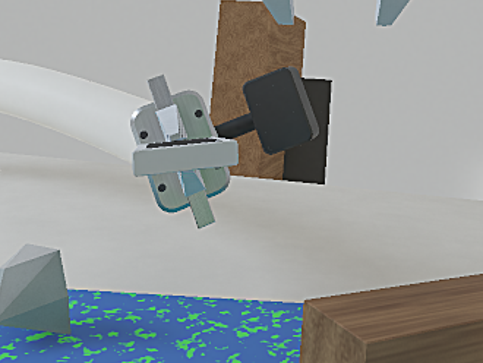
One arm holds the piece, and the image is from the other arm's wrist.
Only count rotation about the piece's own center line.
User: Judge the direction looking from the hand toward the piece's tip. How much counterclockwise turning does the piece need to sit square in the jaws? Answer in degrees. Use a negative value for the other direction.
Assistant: -16

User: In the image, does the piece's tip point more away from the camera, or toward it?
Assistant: Toward

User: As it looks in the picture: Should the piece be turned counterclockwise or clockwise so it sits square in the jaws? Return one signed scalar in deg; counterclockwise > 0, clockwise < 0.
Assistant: 16
